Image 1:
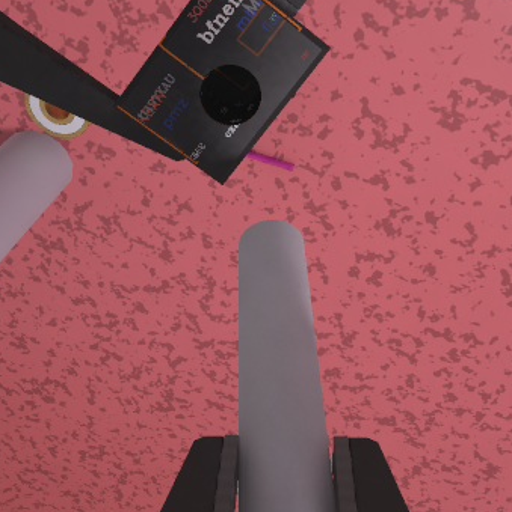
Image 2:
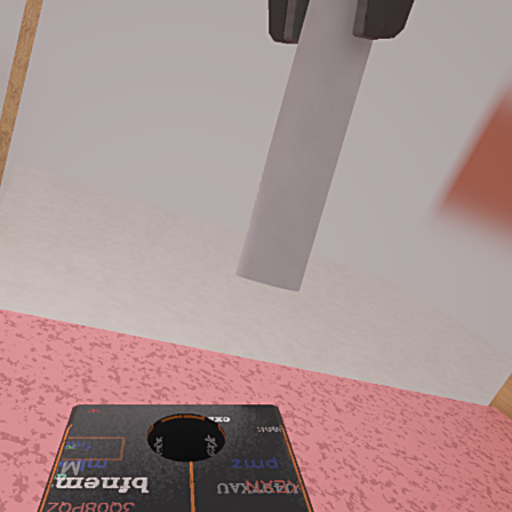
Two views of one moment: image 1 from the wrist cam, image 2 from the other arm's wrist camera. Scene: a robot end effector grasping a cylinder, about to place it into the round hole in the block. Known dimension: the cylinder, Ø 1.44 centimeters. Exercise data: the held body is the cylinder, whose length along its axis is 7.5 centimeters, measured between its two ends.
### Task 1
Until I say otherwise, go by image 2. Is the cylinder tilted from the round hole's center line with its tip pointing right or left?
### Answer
Left

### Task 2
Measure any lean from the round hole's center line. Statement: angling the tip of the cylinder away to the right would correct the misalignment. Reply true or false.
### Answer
true

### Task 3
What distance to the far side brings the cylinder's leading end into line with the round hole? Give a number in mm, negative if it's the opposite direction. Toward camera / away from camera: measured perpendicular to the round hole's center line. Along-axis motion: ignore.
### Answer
-28.0

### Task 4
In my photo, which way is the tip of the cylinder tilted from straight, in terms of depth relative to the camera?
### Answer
Toward the camera

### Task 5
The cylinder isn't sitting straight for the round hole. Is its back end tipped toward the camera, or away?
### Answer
Away
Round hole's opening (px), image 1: (230, 95)
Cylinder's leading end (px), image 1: (271, 245)
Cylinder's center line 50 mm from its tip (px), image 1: (283, 452)
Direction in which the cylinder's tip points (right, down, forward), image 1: [-0.07, -0.57, 0.82]
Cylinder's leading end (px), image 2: (266, 282)
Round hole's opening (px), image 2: (186, 435)
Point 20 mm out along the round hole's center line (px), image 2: (187, 339)
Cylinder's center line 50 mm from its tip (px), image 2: (333, 46)
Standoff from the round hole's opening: 21.2 mm
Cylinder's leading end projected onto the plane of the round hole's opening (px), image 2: (260, 367)
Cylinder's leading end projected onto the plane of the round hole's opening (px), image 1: (270, 214)
